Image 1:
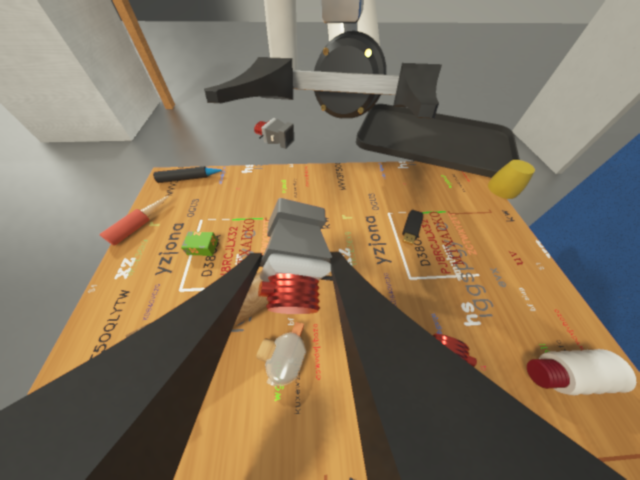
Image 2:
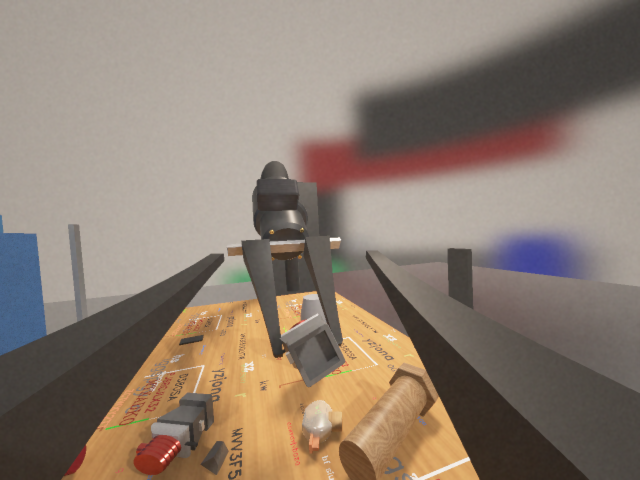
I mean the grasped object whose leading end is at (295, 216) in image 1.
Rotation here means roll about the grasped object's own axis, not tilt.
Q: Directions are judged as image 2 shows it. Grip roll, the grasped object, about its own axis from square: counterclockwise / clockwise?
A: Counterclockwise
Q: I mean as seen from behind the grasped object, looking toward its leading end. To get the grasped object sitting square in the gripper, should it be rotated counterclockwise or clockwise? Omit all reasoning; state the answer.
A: Counterclockwise
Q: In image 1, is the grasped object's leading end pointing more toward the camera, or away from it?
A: Away
